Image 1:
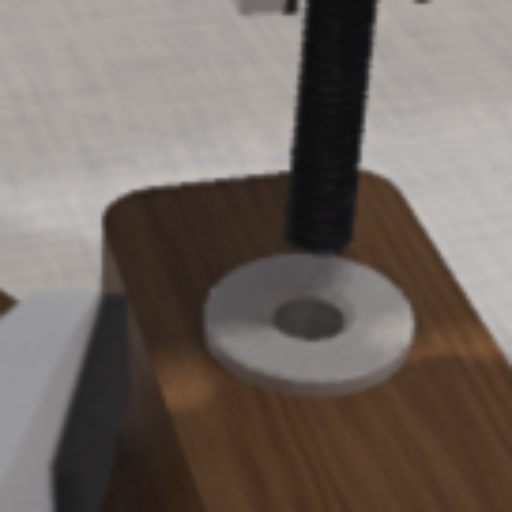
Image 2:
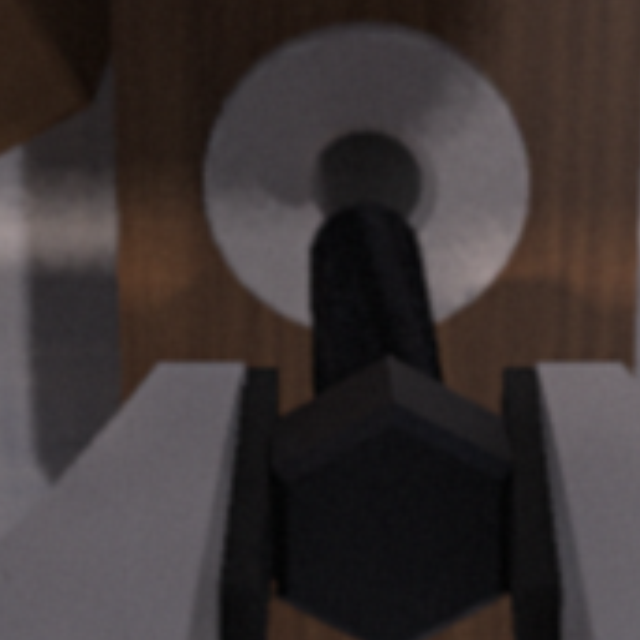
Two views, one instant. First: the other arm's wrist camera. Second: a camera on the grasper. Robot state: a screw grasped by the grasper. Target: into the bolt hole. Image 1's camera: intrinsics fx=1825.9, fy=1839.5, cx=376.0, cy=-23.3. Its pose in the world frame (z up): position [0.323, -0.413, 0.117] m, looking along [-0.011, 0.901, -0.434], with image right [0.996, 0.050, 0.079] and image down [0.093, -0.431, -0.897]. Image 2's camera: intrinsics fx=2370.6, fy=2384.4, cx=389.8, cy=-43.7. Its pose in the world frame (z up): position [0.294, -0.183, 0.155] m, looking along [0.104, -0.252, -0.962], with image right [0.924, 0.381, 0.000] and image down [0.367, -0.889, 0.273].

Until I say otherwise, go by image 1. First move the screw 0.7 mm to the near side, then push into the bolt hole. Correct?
No. That move goes the wrong way. Tilt the screw's back end 4° to the near side, pivoting on its leading end. Move the screw 0.7 mm to the far side. Then slide it straight in.
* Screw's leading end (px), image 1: (317, 238)
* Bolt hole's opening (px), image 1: (309, 312)
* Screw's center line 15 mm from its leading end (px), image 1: (329, 116)
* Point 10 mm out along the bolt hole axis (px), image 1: (315, 238)
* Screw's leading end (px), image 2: (364, 254)
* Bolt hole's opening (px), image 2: (366, 188)
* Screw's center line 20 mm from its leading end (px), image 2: (376, 365)
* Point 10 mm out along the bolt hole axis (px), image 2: (364, 242)
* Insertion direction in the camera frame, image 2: [0.00, -0.27, 0.96]
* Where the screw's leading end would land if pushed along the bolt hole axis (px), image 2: (366, 198)
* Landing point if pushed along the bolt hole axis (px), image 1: (311, 315)
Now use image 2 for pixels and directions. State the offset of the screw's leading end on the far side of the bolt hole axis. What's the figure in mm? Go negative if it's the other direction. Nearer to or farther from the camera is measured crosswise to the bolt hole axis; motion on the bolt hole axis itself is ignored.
0.7
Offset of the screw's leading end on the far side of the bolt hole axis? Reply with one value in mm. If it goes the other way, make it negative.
0.7
